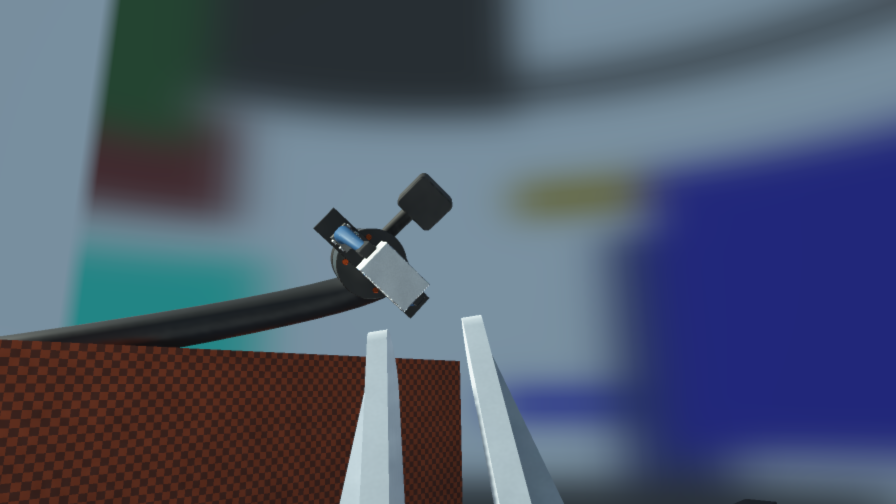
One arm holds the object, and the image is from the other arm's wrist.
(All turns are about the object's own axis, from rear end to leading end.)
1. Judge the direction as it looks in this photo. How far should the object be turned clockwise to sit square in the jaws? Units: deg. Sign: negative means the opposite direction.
-1
